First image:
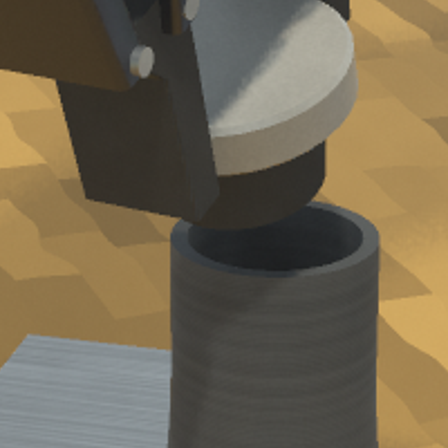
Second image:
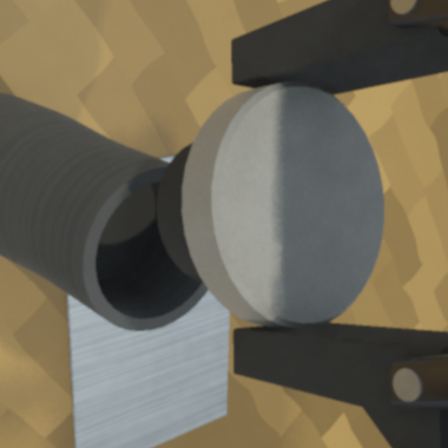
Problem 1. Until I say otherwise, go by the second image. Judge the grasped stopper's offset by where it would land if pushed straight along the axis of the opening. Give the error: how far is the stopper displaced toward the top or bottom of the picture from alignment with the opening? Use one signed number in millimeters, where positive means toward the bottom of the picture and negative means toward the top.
-12.3 mm
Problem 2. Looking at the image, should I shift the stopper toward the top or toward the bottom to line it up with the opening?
Shift it toward the bottom of the image.
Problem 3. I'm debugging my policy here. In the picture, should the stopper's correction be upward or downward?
Downward
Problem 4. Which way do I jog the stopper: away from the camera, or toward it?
away
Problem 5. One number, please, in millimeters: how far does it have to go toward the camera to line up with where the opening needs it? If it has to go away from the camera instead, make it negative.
-4.3 mm
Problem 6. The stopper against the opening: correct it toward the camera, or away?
away
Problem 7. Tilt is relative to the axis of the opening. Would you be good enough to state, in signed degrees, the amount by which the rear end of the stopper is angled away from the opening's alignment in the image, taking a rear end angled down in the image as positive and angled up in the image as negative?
-16.7°
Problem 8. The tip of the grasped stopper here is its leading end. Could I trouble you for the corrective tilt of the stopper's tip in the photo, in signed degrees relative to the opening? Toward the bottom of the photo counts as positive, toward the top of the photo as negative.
-16.7°
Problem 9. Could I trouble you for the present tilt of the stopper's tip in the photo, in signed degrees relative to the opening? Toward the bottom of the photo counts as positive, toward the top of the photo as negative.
+16.7°
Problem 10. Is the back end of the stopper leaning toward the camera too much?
Yes
